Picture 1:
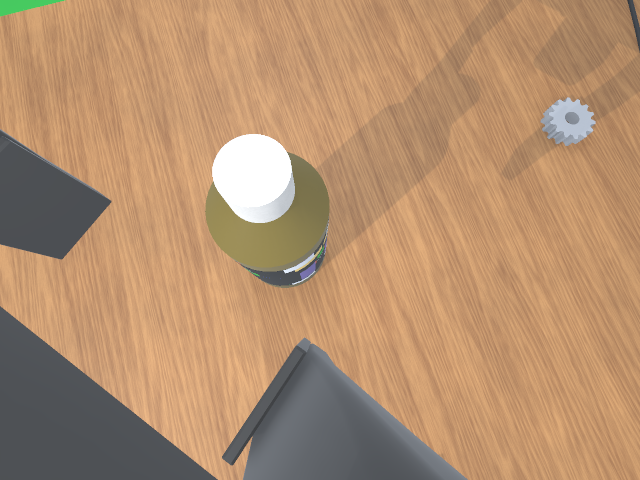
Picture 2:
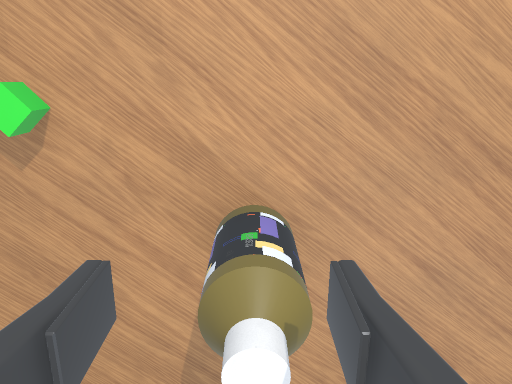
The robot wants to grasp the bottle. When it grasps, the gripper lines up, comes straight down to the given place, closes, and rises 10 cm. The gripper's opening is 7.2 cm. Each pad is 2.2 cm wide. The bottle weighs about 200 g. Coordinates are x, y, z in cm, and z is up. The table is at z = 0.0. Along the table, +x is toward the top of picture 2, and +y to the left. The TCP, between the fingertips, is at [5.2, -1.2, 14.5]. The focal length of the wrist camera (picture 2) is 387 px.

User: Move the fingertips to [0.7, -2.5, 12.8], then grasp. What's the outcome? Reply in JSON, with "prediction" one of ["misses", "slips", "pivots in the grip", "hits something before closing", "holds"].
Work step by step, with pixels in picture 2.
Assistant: Open fingertips: [169, 365] and [344, 365]
Their height above the table: 12.8 cm
Way in: clear.
The fingers overlap it by 0.4 cm from their tips.
Width at the pads: 2.7 cm
Once gripped, the pads press on it head-on.
Weight: about 200 g
Center of mass: [254, 280], 0.2 cm horizontally from the middle of where it's gripped
The pads can hold that.
Answer: {"prediction": "holds"}
